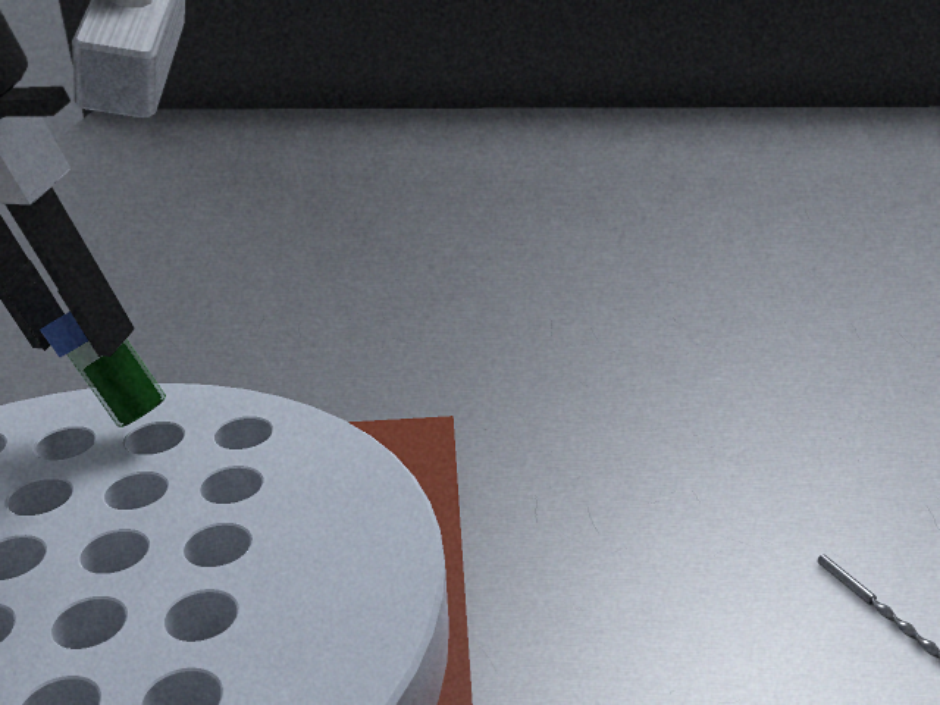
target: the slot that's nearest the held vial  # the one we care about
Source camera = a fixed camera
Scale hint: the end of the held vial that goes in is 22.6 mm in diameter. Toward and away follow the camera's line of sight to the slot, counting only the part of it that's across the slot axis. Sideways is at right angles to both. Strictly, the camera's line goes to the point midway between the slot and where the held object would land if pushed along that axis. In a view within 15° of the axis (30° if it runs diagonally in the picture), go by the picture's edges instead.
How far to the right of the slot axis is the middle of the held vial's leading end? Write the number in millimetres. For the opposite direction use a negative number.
-2.1

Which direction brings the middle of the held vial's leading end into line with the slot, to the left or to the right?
Right

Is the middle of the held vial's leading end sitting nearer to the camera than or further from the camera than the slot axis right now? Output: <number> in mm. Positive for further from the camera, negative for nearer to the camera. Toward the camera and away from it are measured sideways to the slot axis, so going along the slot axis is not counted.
-0.2

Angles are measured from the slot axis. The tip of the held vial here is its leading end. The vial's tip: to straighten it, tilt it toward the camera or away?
Away, by 24°.

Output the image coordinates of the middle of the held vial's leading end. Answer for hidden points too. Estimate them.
(143, 412)

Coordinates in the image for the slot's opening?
(154, 437)

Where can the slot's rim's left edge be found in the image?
(124, 443)

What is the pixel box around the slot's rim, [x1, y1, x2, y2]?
[124, 422, 183, 453]

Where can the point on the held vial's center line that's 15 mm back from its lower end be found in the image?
(121, 382)

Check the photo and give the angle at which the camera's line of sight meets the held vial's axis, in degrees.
84

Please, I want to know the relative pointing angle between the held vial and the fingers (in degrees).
28

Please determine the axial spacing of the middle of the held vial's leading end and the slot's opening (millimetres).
12.7

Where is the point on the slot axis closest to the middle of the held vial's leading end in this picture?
(148, 411)

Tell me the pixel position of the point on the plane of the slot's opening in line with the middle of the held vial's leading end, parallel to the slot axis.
(148, 439)

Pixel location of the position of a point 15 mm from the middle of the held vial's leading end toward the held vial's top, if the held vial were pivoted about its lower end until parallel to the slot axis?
(136, 380)
